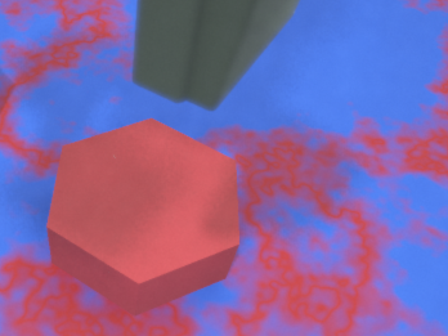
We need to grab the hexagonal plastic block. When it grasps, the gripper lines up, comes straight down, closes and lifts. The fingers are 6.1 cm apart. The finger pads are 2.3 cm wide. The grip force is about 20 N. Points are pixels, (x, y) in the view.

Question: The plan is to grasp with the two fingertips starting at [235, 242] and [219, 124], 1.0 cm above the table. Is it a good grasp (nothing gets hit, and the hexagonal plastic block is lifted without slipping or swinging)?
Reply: No.
